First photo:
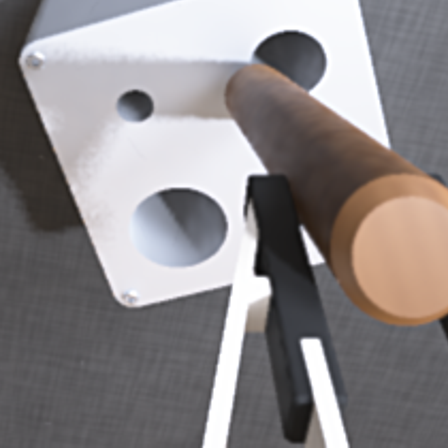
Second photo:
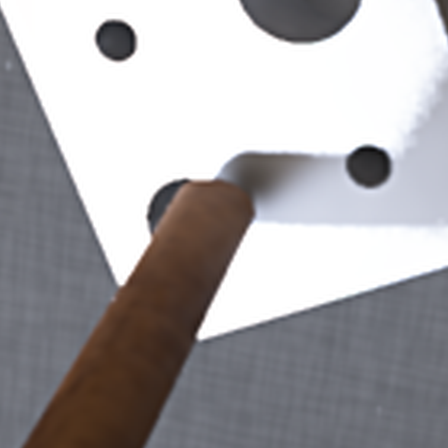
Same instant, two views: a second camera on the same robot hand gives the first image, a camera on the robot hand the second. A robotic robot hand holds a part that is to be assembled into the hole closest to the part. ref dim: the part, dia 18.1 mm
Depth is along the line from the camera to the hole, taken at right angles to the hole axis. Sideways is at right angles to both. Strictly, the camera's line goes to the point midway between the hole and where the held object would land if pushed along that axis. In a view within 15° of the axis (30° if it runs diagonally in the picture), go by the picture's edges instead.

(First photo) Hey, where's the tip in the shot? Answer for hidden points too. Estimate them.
[255, 95]

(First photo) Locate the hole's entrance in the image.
[288, 65]

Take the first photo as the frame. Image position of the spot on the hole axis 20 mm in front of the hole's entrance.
[306, 102]

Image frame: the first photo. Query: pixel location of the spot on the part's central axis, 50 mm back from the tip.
[301, 142]

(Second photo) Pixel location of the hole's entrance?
[190, 221]

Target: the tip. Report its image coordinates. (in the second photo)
[219, 202]

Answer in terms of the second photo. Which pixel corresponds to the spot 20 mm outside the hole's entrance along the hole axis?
[147, 256]

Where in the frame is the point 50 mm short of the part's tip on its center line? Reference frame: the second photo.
[119, 385]

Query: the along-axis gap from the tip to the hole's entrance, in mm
5.2 mm

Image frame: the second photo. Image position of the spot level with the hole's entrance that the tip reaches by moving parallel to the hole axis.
[228, 194]

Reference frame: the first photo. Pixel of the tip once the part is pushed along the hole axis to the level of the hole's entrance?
[252, 85]

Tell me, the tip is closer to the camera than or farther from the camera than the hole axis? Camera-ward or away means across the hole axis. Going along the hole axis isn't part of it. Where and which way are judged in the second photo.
Closer

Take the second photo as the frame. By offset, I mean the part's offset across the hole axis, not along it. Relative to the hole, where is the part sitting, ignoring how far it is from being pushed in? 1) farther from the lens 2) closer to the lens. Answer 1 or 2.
2

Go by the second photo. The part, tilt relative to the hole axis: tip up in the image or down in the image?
Up

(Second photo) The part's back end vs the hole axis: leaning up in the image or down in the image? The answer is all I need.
Down

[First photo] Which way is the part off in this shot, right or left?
It's off to the left.

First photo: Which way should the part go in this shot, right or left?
It should go right.
